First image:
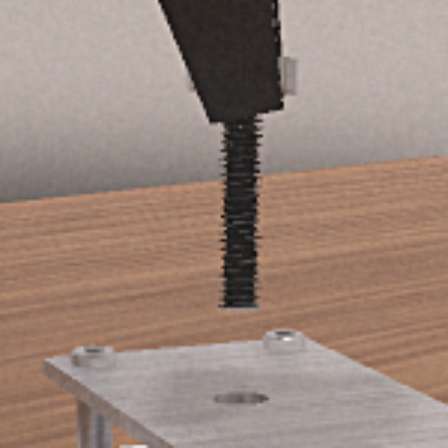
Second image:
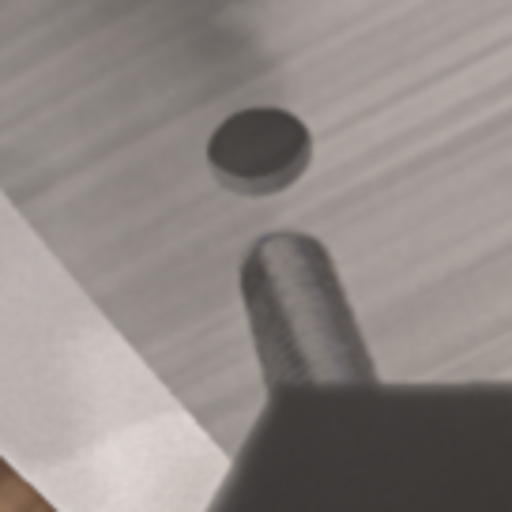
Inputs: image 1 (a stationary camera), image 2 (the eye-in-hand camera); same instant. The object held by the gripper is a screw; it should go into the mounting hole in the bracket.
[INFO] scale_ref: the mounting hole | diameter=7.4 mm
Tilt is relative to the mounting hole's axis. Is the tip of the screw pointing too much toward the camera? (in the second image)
No

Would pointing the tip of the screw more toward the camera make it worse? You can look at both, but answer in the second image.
No
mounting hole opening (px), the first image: [240, 398]
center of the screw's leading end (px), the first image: [239, 309]
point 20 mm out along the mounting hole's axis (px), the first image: [240, 250]
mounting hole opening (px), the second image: [259, 152]
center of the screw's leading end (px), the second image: [285, 268]
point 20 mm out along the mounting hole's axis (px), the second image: [309, 348]
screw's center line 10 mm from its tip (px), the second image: [313, 358]
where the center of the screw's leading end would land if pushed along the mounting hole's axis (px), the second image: [257, 157]
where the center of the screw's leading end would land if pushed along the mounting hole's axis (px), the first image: [239, 399]
